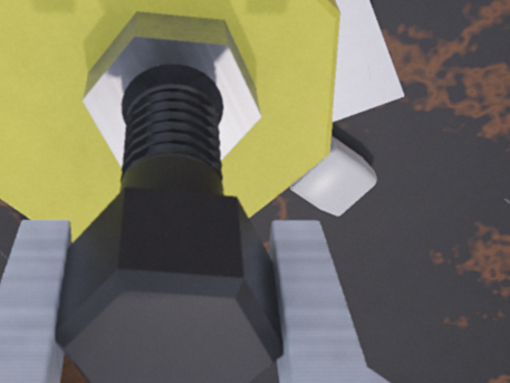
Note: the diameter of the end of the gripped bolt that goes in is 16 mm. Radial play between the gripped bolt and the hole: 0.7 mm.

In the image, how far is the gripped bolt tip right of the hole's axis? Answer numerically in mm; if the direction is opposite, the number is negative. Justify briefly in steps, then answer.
Leading end at (172, 118), hole at (172, 108)
Gap along the axis ≈ 0.7 mm
Pushed straight in, it lands at (172, 116)
Its miss has a component of 0.2 px right
Scale that way ≈ 5.97 px/mm
Offset = 0.2 / 5.97 = 0.0 mm
So: 0.0
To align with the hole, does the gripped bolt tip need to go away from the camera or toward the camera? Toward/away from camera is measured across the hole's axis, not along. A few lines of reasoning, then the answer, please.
Leading end at (172, 118), hole at (172, 108)
Gap along the axis ≈ 0.7 mm
Pushed straight in, it lands at (172, 116)
Its miss has a component of 7.7 px away from the camera
Scale that way ≈ 5.01 px/mm
Offset = 7.7 / 5.01 = 1.5 mm
So: toward
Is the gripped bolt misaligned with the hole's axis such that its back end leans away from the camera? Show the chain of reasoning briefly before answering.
Leading end at (172, 118)
30 mm back along its center line: (170, 257)
If it were straight, that would be at (171, 244)
The difference has a component of 12.7 px away from the camera
At about 5.65 px/mm, that's 12.7 / 5.65 = 2.2 mm
Its back end leans asin(2.2 / 30) = 4° that way, so its leading end points toward the camera
So: yes
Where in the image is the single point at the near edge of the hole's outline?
(172, 63)
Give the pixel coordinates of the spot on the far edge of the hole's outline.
(172, 150)
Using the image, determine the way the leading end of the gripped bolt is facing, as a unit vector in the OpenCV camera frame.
[-0.01, -0.52, 0.85]
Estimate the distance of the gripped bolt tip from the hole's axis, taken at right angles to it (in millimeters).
1.5 mm
